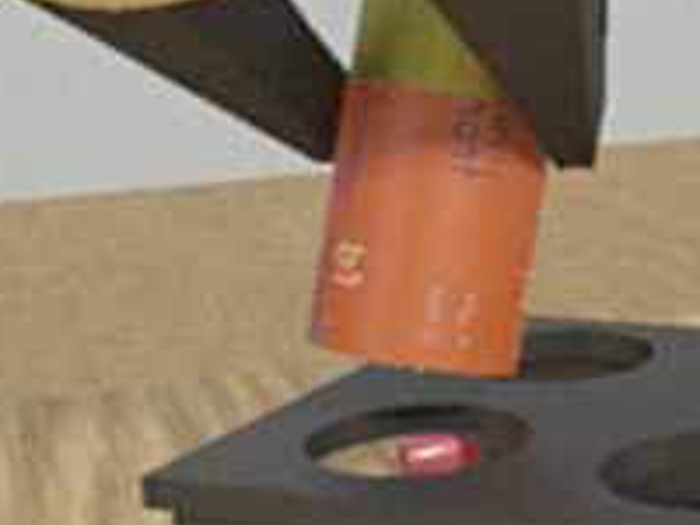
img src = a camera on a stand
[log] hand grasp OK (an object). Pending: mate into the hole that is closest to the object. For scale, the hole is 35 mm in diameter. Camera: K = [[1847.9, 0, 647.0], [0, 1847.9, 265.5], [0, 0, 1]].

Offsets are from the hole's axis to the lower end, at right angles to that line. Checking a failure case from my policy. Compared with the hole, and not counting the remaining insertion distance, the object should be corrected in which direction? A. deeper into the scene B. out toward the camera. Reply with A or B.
B
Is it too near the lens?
No
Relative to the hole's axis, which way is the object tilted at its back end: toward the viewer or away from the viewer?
away
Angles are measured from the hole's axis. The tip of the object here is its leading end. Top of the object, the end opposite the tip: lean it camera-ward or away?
Camera-ward
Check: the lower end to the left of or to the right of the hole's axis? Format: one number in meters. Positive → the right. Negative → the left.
0.000
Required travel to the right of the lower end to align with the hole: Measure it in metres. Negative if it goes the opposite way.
0.000
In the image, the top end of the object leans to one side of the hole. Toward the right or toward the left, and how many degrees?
Toward the right, 12.9°
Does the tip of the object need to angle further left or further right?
Further right
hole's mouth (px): [418, 437]
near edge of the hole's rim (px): [421, 473]
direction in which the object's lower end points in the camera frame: [-0.17, 0.99, 0.03]
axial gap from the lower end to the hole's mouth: 0.010 m
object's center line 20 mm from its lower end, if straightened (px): [402, 231]
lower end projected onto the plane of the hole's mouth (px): [414, 421]
